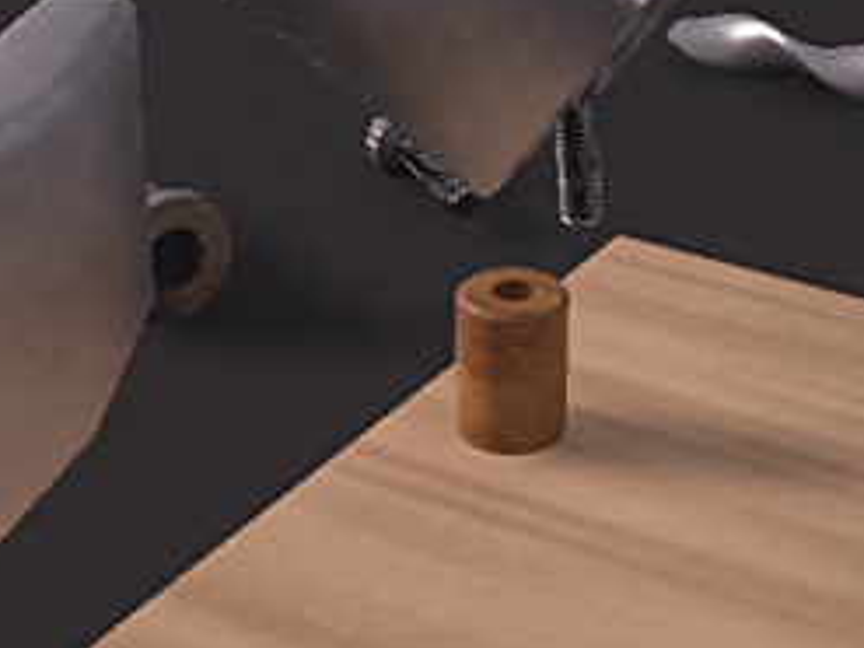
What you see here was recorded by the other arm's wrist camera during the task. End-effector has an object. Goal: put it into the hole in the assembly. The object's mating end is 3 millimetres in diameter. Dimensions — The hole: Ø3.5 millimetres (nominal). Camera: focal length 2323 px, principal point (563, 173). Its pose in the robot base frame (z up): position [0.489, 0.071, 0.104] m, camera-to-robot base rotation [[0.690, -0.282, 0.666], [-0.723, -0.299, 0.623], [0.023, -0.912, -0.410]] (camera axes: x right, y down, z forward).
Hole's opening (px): (513, 290)
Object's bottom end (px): (580, 216)
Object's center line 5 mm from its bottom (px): (578, 153)
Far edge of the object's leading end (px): (580, 206)
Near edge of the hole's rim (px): (512, 301)
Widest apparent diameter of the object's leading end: 42 px
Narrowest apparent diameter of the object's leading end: 20 px
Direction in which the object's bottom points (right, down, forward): [0.04, 0.89, 0.45]
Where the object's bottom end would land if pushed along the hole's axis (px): (577, 331)
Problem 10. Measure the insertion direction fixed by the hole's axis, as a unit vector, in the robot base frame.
[0.00, 0.00, -1.00]
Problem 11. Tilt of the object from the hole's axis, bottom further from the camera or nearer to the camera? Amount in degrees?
3° further
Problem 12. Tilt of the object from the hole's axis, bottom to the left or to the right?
Right
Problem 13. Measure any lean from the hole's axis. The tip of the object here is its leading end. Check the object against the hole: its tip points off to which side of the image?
Right
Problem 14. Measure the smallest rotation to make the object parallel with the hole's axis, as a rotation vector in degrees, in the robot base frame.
[1, 4, 0]
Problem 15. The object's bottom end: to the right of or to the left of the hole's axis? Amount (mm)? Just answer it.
4.8 mm right
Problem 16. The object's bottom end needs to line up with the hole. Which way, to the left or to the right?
Left
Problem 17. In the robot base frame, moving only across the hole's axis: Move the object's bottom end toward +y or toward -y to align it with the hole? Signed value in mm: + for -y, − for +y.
-7.7
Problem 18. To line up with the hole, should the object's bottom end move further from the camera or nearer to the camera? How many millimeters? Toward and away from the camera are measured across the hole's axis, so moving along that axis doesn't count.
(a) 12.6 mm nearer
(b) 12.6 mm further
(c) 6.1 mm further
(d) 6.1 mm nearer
c
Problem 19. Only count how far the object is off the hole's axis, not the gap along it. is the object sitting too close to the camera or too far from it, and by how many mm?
too close to the camera, 6.1 mm
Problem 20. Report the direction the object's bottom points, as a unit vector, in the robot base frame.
[0.08, -0.01, -1.00]
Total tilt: 5°
